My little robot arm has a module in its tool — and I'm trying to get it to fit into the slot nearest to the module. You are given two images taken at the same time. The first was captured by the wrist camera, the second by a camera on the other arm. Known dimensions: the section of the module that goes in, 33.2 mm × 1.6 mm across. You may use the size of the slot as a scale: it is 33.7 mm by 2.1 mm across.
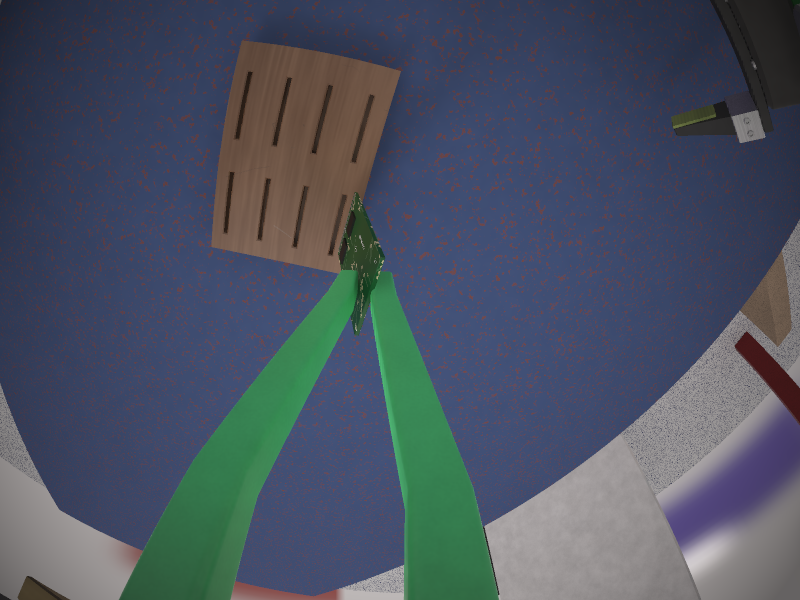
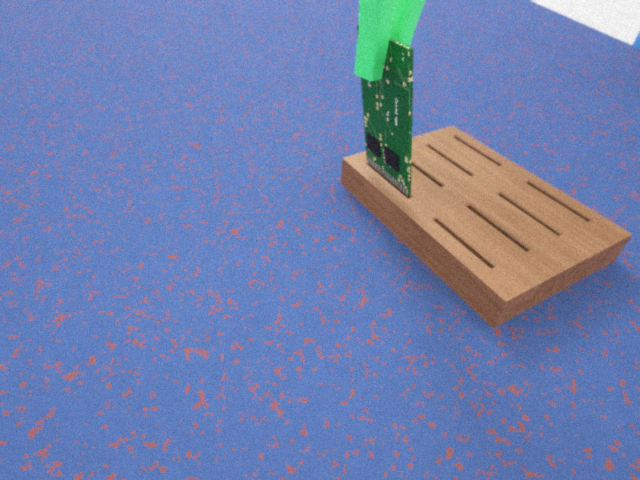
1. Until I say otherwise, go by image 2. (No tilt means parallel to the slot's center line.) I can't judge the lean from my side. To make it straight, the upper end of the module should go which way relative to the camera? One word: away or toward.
away

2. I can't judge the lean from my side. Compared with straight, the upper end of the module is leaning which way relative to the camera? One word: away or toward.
toward

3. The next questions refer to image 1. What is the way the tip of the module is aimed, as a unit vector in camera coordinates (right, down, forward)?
[-0.22, -0.58, 0.78]

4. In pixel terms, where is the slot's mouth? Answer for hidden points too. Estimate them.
(337, 226)

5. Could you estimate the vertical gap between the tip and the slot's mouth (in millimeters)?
4.9 mm

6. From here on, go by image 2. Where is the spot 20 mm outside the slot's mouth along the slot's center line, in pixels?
(393, 142)

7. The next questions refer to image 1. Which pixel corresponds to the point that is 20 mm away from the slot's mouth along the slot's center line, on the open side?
(334, 241)

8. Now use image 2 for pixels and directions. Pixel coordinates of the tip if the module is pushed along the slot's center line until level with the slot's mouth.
(386, 186)

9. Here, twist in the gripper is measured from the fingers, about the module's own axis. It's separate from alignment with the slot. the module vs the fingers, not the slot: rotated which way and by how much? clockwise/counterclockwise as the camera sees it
clockwise, 17°

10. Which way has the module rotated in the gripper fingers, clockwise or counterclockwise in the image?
Clockwise

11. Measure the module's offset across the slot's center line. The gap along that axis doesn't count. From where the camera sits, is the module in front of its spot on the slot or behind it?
in front

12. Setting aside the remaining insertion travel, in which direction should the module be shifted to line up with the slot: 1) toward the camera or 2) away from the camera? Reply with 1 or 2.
2

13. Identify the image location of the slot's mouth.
(388, 178)

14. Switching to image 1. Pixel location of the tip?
(347, 223)

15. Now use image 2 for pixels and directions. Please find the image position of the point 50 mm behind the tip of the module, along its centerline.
(384, 74)

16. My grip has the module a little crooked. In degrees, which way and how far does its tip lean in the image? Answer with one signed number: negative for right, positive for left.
-8°

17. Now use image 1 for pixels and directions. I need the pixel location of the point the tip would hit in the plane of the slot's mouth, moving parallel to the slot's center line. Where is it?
(347, 219)

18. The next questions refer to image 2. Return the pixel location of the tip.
(387, 177)

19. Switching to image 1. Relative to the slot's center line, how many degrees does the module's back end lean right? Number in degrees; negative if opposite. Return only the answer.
9

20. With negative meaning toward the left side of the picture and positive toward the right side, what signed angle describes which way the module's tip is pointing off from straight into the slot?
-9°

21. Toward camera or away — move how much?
4.3 mm away from the camera.
